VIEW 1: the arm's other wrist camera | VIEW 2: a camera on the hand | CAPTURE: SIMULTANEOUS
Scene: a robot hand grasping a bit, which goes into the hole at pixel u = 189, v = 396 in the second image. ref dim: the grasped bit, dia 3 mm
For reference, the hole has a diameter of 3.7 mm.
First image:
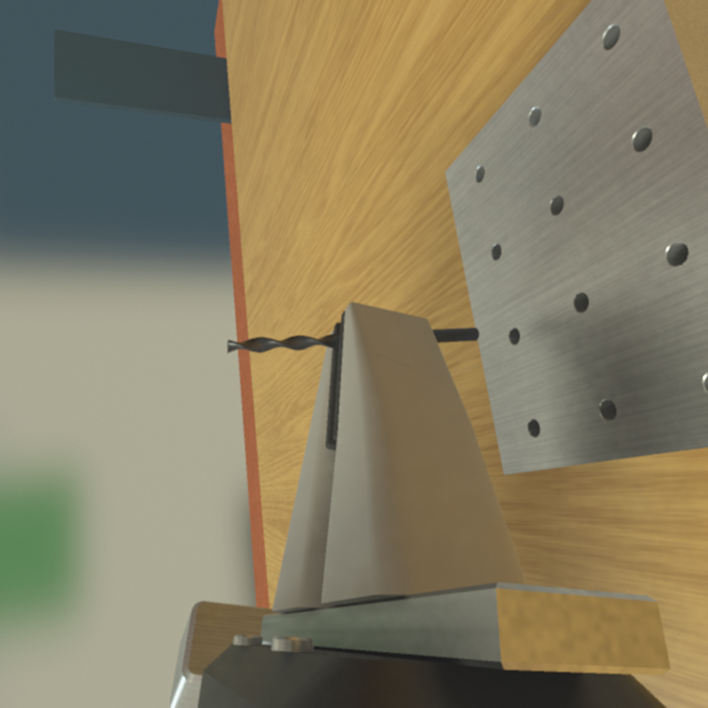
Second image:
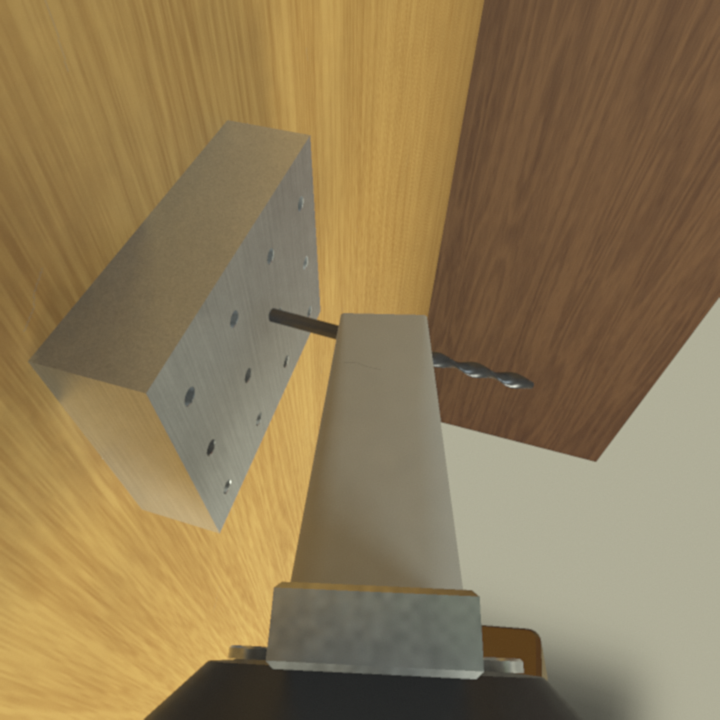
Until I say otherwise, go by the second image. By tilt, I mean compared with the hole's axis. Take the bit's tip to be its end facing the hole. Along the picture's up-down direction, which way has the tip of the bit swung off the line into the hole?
Upward

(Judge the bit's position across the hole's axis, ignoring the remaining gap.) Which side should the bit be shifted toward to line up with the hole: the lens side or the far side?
the lens side

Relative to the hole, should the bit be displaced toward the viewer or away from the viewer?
Toward the viewer

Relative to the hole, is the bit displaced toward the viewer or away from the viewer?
Away from the viewer

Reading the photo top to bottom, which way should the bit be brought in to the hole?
Toward the bottom
